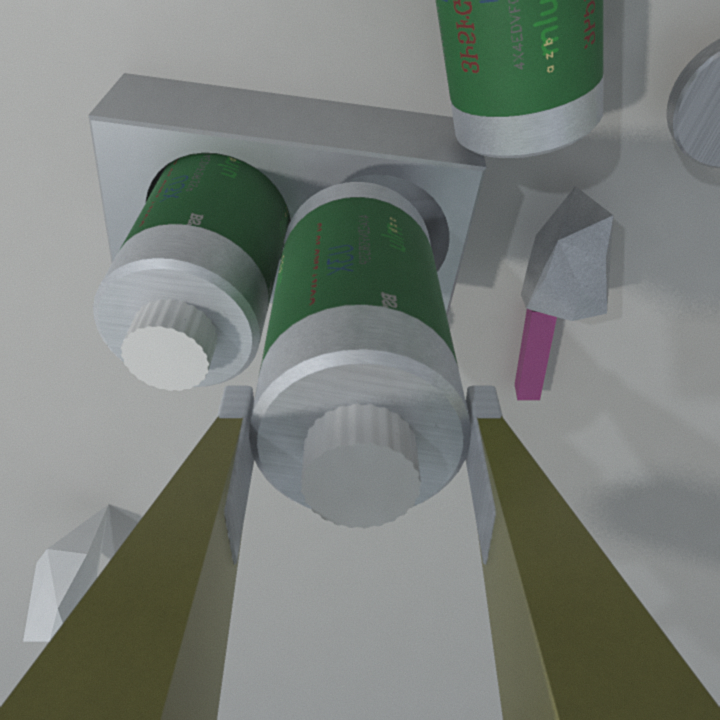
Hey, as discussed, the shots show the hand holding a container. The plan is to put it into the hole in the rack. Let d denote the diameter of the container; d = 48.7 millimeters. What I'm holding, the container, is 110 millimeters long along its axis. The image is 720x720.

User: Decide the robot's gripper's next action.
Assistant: Swing the container's back end 3° left and 8° to the far side, pivoting on its leading end. Move the container 7 mm right and 8 mm to the far side. Then slide it straight in.

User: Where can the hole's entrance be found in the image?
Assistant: (377, 241)

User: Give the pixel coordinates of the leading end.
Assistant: (357, 249)

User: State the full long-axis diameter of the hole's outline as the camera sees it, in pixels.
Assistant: 144

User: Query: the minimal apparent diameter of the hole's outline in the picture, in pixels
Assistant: 123

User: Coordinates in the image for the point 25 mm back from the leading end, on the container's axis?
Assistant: (357, 285)

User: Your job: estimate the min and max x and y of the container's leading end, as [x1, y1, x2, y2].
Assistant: [290, 186, 422, 307]

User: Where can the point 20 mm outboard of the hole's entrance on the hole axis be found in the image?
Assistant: (375, 272)

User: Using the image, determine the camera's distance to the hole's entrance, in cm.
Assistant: 25.0 cm

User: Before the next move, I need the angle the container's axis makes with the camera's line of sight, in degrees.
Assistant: 26

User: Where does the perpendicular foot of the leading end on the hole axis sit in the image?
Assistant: (375, 270)

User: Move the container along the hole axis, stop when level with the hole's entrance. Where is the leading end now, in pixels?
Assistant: (359, 221)
